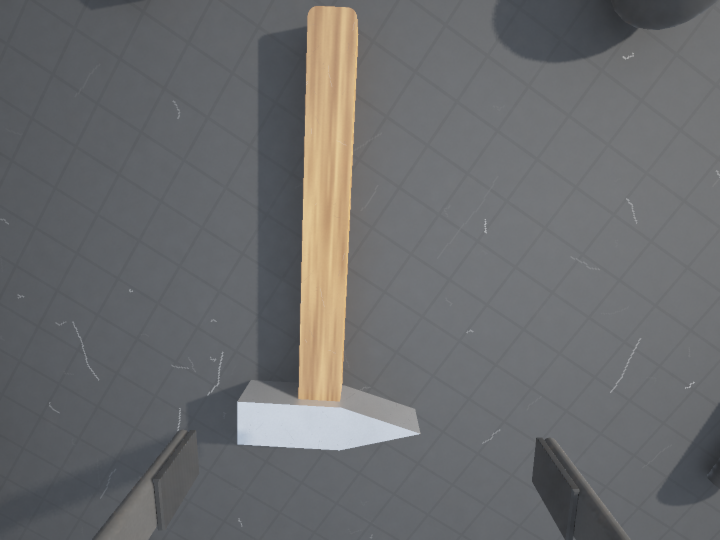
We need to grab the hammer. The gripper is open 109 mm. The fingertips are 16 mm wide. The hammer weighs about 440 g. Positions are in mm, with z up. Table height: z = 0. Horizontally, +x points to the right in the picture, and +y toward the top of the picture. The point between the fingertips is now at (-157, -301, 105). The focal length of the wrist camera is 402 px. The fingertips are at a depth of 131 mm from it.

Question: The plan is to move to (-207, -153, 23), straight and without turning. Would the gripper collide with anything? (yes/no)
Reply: no

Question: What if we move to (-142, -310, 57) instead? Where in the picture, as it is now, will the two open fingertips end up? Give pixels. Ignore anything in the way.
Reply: (276, 403) and (521, 408)

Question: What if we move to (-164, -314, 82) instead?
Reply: (205, 445) and (486, 451)

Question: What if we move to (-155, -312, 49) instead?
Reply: (251, 398) and (485, 403)

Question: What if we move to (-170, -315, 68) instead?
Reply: (206, 426) and (463, 432)
